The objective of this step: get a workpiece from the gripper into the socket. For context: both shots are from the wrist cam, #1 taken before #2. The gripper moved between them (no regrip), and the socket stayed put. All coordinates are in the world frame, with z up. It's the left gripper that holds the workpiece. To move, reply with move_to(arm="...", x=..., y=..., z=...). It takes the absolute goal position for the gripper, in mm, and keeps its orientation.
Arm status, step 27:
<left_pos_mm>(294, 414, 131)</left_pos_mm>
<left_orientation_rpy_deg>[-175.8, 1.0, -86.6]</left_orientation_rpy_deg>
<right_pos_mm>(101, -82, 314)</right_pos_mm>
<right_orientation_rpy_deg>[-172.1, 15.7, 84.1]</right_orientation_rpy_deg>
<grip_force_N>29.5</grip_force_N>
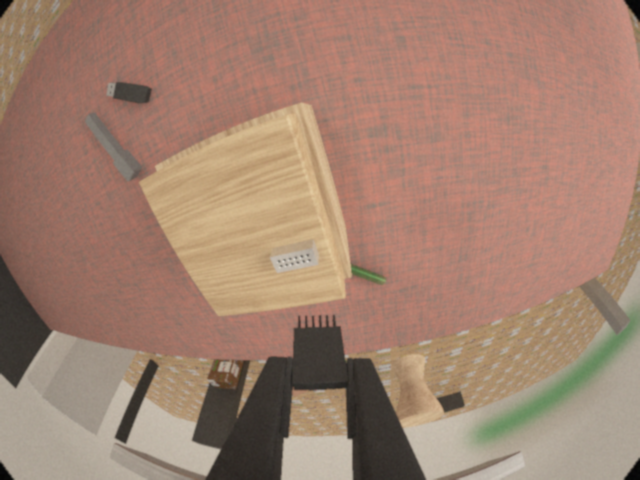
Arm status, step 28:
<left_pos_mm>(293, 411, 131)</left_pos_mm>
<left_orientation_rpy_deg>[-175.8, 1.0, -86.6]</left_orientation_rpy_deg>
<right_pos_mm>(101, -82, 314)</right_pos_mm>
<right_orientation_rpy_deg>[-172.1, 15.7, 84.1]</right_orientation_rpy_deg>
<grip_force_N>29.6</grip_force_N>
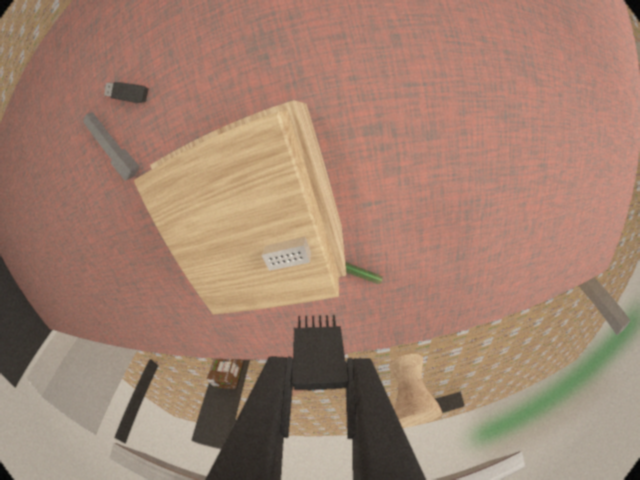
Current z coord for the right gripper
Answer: 314 mm

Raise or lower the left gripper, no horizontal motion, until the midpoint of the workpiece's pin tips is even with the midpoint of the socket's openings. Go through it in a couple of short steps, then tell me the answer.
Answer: Now at (293, 411, 131)
Move by (0, 0, -22)
x: 293 + 0 = 293
y: 411 + 0 = 411
z: 131 - 22 = 109
=> move_to(arm="left", x=293, y=411, z=109)
